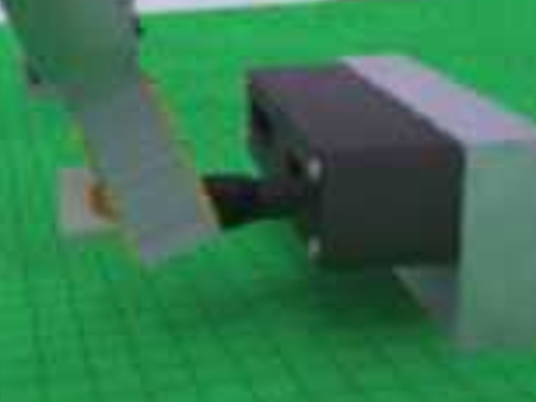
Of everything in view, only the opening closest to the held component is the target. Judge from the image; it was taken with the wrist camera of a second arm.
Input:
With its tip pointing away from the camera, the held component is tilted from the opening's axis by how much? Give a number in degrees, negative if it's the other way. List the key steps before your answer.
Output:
If it were straight, the held component would be seen about 80° from end-on
It's seen about 80° from end-on
Its rear end leans 80 - 80 = 0°
So: 0
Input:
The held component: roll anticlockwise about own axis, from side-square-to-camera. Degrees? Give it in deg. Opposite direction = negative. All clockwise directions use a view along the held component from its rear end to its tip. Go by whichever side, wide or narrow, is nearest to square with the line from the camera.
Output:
13
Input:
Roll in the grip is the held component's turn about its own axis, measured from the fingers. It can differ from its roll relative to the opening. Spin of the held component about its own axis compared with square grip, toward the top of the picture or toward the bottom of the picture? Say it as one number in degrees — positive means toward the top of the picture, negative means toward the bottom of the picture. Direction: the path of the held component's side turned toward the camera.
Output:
25
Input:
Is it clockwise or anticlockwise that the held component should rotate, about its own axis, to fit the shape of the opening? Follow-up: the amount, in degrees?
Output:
31 deg clockwise
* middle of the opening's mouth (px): (296,173)
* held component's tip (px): (301,196)
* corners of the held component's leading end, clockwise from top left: (306,172), (309,198), (295,219), (293,195)
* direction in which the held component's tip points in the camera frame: [1.00, -0.07, 0.01]
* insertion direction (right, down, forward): [1.00, -0.06, 0.02]
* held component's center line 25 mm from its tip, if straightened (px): (198,202)
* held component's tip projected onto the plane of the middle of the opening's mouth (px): (305,196)
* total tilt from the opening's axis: 1 deg
